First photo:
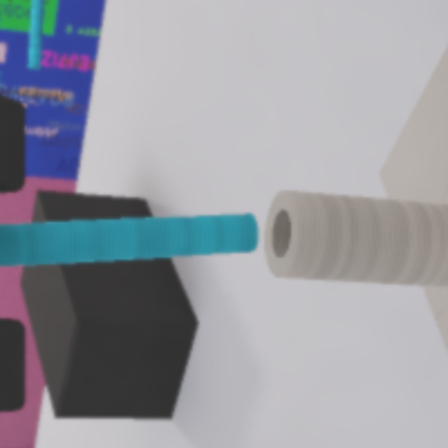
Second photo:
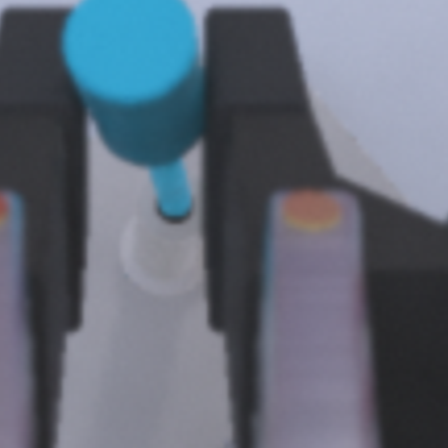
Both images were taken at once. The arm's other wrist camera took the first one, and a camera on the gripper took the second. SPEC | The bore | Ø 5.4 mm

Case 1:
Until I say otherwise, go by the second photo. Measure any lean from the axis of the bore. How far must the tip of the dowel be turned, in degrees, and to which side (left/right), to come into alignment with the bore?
7 degrees, left
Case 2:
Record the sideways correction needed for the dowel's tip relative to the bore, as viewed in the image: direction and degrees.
Left, 7°
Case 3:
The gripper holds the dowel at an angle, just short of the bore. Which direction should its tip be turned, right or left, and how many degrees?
Left, 7 degrees
